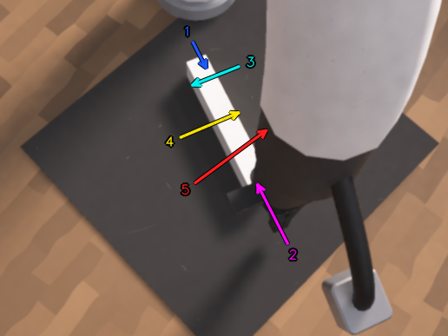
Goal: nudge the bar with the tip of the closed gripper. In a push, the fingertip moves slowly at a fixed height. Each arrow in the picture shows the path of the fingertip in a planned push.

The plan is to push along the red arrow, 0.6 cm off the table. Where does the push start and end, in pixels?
From [195, 182] to [266, 130]

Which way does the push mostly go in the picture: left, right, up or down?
right

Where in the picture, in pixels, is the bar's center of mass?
[227, 127]

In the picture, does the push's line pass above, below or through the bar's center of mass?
Below it

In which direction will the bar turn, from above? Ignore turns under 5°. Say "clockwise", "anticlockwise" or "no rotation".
anticlockwise
